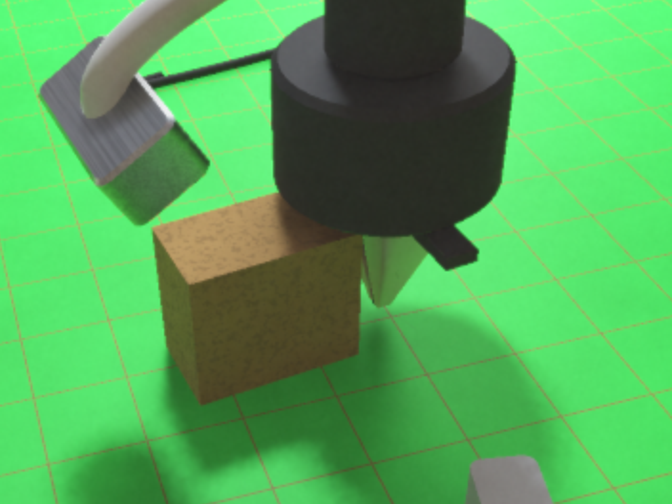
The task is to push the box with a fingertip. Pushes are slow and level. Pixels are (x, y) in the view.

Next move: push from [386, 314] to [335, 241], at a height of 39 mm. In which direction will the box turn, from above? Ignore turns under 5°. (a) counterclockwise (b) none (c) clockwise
a
